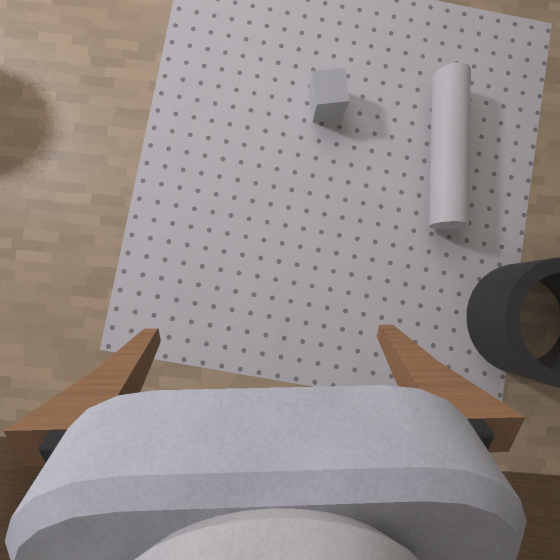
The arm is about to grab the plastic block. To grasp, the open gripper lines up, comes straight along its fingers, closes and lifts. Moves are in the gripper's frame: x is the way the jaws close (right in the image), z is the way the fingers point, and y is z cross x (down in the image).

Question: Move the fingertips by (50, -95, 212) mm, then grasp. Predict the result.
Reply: It's held firmly, and lifts cleanly.

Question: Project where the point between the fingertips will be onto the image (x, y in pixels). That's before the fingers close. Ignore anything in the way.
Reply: (324, 98)

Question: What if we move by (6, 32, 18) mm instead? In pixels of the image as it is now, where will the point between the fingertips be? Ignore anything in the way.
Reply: (283, 362)

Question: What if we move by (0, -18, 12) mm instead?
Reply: (269, 282)

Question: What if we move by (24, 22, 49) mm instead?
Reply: (311, 313)

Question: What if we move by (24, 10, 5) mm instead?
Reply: (323, 343)

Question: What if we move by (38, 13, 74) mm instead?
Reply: (329, 279)

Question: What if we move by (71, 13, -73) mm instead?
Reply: (558, 542)

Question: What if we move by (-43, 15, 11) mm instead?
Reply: (178, 346)

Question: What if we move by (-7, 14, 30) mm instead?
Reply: (256, 320)
